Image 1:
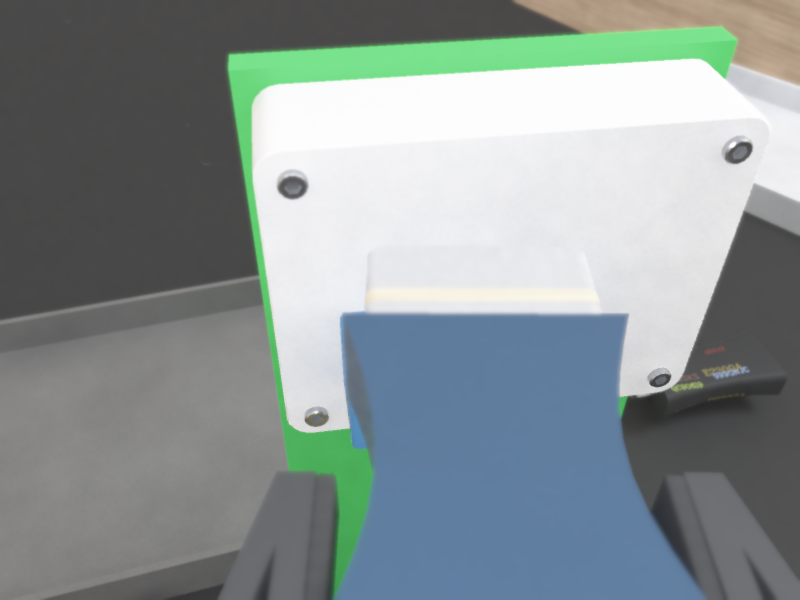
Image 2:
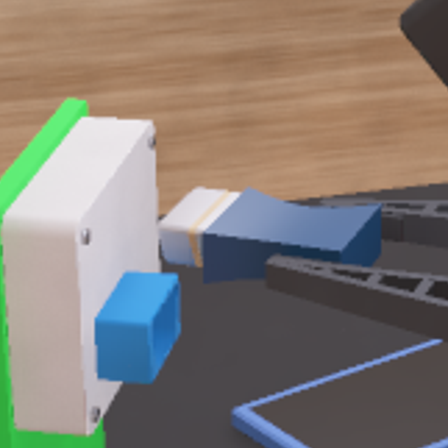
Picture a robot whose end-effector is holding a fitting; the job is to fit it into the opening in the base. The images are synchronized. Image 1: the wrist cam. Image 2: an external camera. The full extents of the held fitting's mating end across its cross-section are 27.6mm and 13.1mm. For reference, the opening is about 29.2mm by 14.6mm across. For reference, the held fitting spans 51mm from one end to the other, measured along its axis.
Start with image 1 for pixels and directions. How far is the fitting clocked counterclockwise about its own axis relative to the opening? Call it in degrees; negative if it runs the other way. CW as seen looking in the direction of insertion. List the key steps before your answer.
Across its tip, its midline runs from [376, 282] to [568, 283]
Matched to the opening, that would run from [376, 282] to [568, 283]
So it's rolled about 0°
Final answer: 0

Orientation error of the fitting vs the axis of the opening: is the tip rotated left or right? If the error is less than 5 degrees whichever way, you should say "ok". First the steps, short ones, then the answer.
Tip at [472, 282]
30 mm back along its center line: [493, 470]
If it were straight, that would be at [537, 467]
The difference has a component of 42.7 px left
At about 9.7 px/mm, that's 42.7 / 9.7 = 4.4 mm
Its rear end leans asin(4.4 / 30) = 8° that way, so its tip points right
Final answer: Right

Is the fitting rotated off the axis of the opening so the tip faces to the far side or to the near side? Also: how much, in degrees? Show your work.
If it were straight, the fitting would be seen about 43° from end-on
It's seen about 40° from end-on
Its rear end leans 43 - 40 = 3° to the near side, so its tip points to the far side
Final answer: Far side, 3 degrees

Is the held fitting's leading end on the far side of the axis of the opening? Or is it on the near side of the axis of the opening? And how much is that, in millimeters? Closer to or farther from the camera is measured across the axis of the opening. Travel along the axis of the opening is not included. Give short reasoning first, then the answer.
Image 1: tip at [472, 282], opening at [450, 405]
Image 2: tip at [177, 227], opening at [165, 328]
Let g be the gap along the axis, d the offset away from image 1's camera, and s the offset to the right in image 1
s ≈ 8.3 mm
In image 1 it looks -14.8 mm out along the axis: 0.78 g + 0.63 d - 0.03 s = -14.8
In image 2 it looks -26.5 mm across the axis (down is positive): 0.75 d - 0.66 s = -26.5
Solving: g = 4.0 mm, d = -28.0 mm
Final answer: Near side, 28.0 mm
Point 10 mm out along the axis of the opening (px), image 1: [463, 454]
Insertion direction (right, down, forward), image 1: [-0.15, -0.66, 0.74]
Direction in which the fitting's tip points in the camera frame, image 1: [0.00, -0.66, 0.75]
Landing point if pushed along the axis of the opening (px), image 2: [162, 226]
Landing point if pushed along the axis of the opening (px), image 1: [466, 264]
